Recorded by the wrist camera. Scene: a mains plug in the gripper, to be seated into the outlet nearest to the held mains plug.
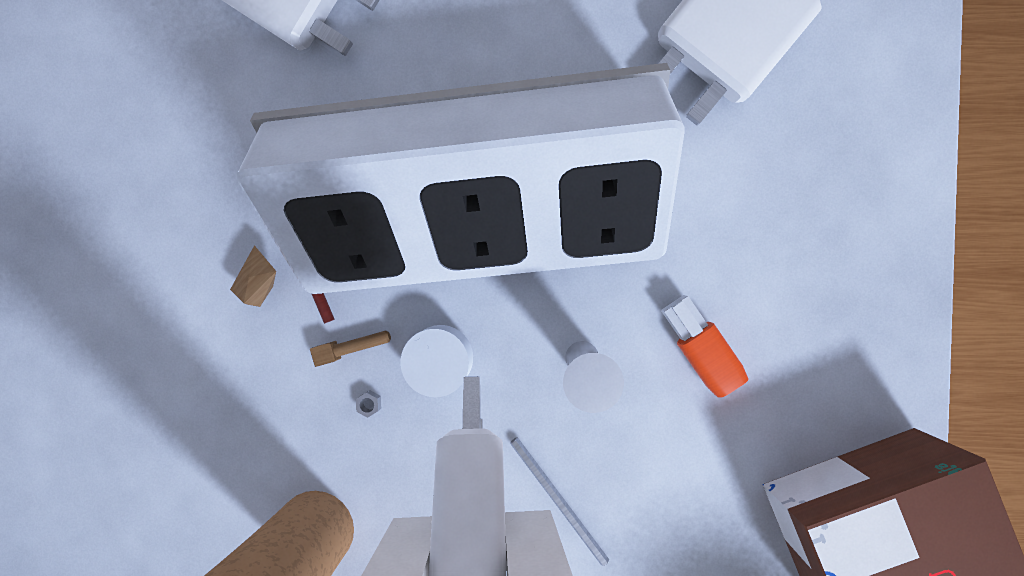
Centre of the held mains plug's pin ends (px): (474, 403)
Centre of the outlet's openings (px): (476, 227)
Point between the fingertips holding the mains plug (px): (473, 533)
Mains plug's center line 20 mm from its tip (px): (473, 476)
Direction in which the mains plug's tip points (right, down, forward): [-0.04, -0.75, 0.66]
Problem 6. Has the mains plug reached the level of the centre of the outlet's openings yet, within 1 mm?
No
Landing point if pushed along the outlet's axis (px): (476, 225)
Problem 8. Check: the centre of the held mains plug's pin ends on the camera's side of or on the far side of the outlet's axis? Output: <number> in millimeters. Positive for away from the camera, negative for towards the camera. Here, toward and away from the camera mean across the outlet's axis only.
-0.9
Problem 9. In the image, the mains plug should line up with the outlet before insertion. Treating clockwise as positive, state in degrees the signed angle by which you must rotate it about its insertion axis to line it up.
-7°
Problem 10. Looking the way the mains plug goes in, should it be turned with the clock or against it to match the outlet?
Against it
